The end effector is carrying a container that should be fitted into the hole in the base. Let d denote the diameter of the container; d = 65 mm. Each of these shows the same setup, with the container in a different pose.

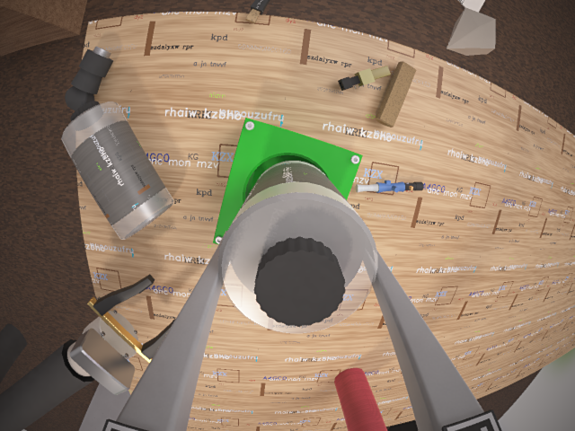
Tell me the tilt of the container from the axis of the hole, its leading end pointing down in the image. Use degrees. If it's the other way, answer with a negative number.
0
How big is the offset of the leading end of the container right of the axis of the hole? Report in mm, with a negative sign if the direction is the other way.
+4.2
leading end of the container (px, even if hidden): [293, 201]

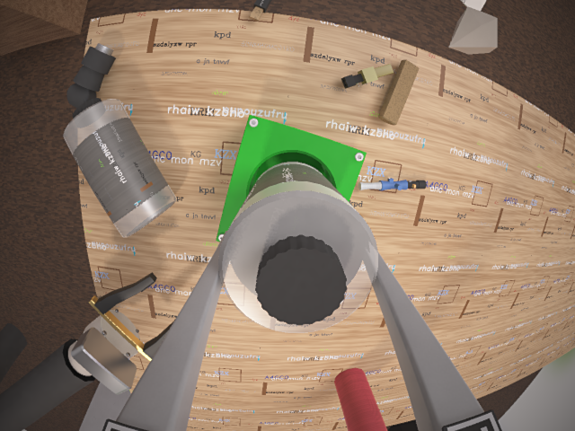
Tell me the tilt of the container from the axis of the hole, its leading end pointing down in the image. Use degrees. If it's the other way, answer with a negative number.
+1
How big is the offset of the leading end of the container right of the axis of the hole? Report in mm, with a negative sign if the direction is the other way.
+0.1
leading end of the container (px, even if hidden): [291, 203]

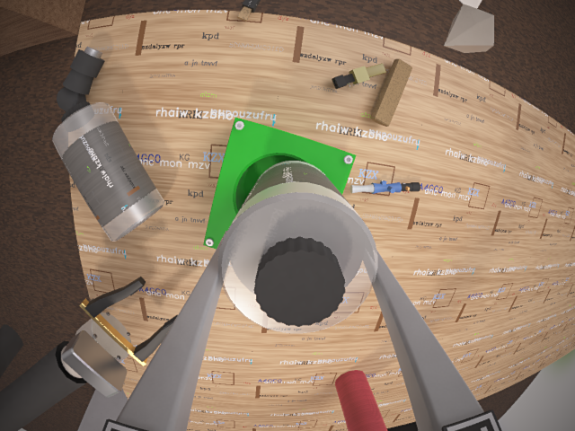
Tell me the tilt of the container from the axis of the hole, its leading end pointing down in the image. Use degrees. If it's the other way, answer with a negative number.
0
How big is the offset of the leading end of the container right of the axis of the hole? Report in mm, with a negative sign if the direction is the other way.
+11.4
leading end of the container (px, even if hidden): [293, 201]

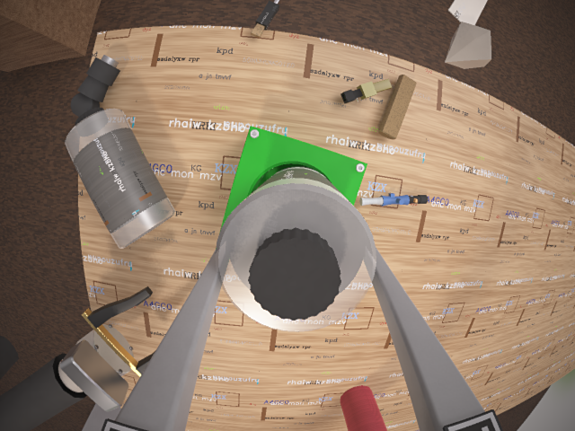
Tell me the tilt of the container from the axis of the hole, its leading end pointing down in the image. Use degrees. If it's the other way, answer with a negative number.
-2
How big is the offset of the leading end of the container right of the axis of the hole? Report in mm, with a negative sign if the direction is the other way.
+4.4
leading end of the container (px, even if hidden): [297, 208]

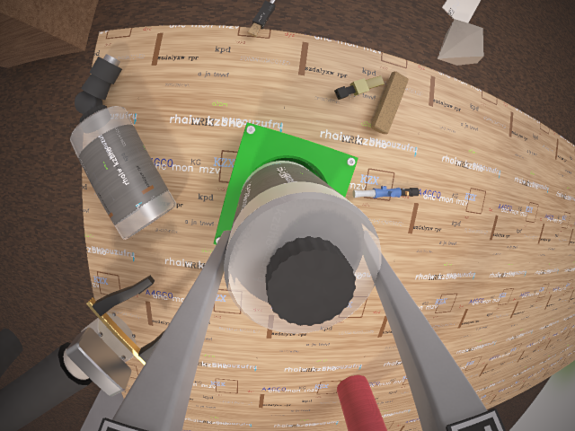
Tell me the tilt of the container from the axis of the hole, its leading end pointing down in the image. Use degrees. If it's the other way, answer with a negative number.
-5
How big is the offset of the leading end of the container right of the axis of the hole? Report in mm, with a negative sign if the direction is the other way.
-3.9
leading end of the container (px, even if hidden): [281, 202]

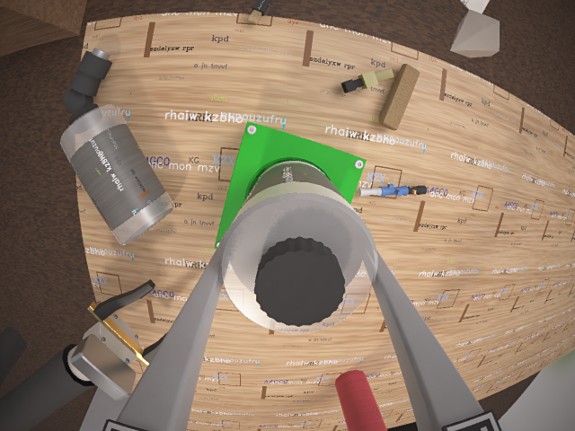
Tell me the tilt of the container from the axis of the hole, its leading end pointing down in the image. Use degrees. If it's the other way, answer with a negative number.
0
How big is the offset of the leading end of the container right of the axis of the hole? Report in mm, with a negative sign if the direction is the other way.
+2.1
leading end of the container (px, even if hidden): [293, 201]

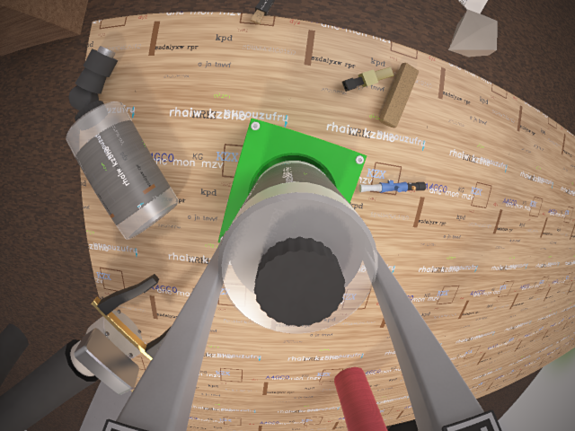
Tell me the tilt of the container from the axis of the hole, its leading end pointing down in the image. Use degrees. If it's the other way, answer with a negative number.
0
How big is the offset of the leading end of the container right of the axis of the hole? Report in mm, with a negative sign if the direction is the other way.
0.0
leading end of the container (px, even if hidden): [293, 201]

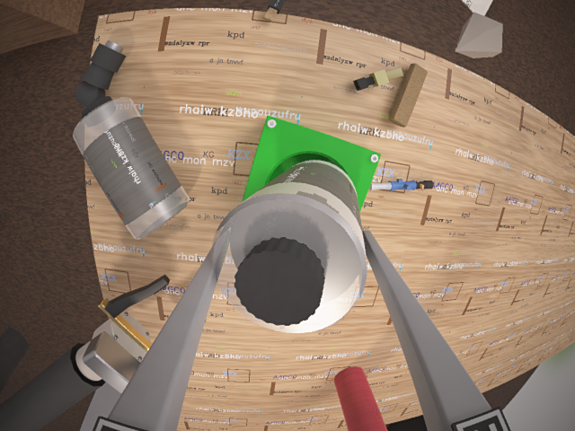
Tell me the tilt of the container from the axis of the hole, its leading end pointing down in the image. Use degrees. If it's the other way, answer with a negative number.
-1
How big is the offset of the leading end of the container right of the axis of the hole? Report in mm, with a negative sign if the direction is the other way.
+4.1
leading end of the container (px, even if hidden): [315, 201]
